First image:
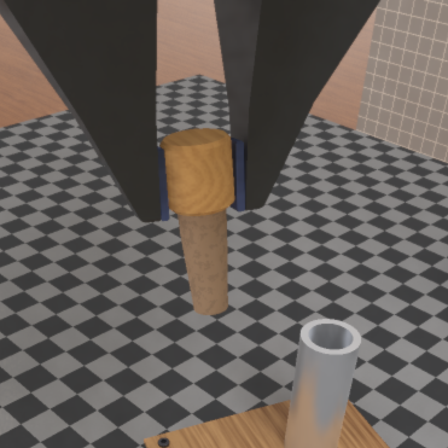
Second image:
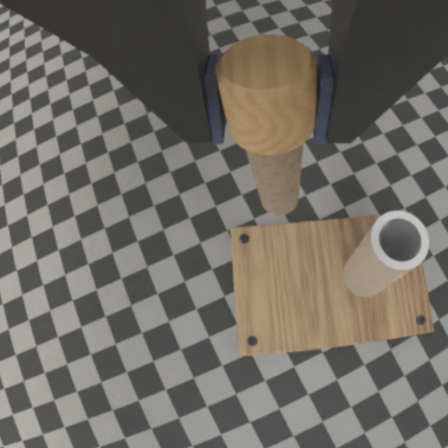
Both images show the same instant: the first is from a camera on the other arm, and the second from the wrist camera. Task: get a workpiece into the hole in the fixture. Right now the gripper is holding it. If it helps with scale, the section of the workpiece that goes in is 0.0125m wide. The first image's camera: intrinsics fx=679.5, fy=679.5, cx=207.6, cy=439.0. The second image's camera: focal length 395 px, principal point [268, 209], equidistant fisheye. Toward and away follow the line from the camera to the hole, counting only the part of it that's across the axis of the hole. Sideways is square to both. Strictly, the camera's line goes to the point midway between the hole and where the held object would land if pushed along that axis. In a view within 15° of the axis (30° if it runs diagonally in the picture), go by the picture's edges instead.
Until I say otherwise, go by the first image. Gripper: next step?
Swing the workpiece's back end 7° right and 5° toward the camera, pivoting on its tip. Shift the workpiece 35.5 mm right and 8.3 mm away from the camera. Then slide it straight in.
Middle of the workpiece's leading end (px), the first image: [210, 307]
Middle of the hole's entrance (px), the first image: [330, 336]
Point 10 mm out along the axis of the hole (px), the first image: [336, 307]
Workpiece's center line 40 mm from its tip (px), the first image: [196, 160]
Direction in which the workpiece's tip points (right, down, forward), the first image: [0.09, 0.79, 0.61]
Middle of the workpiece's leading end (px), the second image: [279, 198]
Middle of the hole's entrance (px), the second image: [400, 239]
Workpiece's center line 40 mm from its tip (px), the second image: [267, 83]
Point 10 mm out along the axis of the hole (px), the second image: [411, 228]
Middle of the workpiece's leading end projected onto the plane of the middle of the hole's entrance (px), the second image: [278, 215]
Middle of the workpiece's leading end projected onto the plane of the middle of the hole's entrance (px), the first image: [209, 340]
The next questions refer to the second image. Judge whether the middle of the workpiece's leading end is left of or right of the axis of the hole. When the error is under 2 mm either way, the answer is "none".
Left
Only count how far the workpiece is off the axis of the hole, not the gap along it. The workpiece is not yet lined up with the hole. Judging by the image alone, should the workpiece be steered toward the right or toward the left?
Toward the right
